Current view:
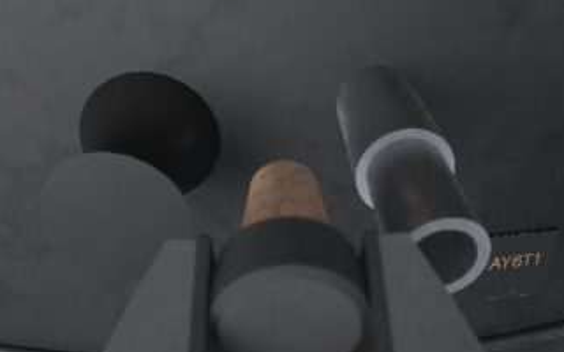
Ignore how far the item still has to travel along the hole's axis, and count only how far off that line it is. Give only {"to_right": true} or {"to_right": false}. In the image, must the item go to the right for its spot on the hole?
{"to_right": true}
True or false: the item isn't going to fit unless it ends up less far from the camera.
False
